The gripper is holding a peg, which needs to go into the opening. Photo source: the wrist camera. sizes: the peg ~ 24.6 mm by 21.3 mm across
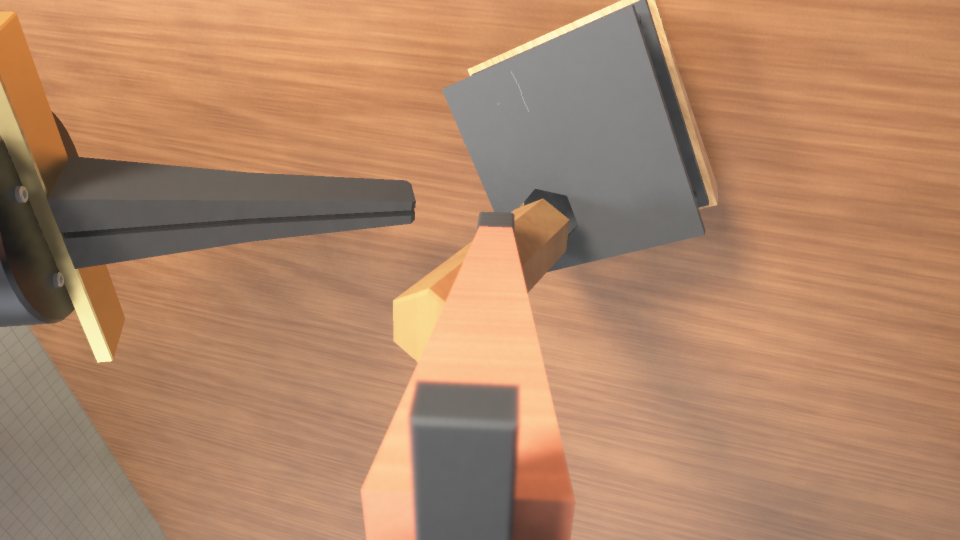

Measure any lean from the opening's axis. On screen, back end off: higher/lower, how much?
Higher, 4°
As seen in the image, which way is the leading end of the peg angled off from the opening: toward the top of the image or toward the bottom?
bottom
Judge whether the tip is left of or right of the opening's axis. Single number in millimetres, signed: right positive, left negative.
1
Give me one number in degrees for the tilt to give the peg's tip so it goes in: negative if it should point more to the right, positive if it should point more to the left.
+4°
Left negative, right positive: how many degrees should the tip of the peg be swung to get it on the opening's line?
-4°
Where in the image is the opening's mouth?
x=546, y=218
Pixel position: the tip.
x=541, y=229
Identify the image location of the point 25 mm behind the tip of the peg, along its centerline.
x=516, y=251
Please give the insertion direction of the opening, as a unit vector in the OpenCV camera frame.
[0.36, -0.44, 0.82]
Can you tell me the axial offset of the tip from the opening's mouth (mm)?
10
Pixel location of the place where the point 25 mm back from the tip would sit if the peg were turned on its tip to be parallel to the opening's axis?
x=521, y=257
